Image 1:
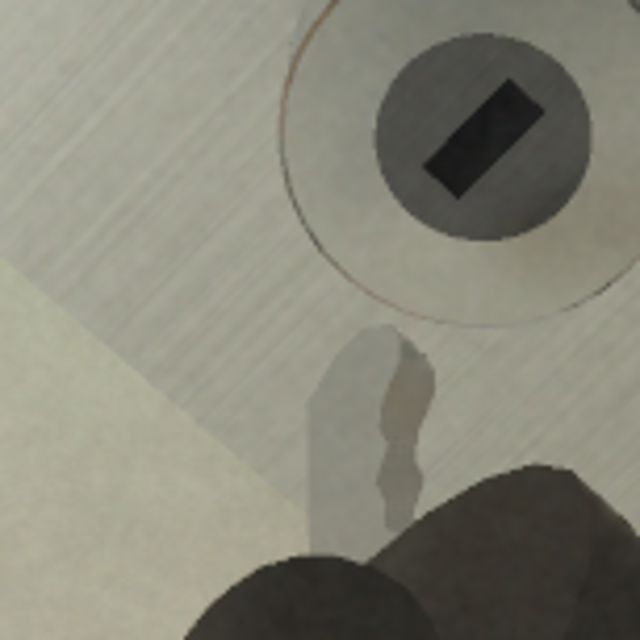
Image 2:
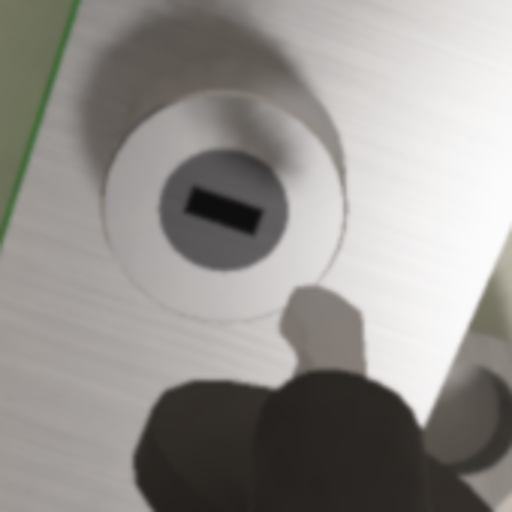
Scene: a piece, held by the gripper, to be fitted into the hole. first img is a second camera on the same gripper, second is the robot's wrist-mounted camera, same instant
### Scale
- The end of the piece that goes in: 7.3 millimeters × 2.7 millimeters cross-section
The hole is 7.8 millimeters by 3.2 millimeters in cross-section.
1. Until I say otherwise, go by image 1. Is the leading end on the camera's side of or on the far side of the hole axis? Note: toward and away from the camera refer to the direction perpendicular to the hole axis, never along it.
Far side

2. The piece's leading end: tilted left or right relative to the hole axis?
Left

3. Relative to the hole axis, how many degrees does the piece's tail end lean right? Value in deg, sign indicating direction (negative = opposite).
3

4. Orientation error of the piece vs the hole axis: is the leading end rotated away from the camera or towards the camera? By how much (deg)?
1 degree towards

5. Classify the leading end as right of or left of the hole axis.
Left
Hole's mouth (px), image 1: (483, 138)
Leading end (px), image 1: (367, 355)
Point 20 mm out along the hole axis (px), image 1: (485, 244)
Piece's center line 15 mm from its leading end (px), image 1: (374, 463)
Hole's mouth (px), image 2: (223, 210)
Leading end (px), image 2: (320, 300)
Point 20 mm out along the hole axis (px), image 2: (214, 283)
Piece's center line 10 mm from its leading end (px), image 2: (321, 337)
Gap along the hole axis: 16.8 mm
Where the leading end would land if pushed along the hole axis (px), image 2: (319, 238)
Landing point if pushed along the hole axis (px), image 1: (375, 258)

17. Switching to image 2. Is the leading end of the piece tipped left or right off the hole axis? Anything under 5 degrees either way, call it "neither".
neither
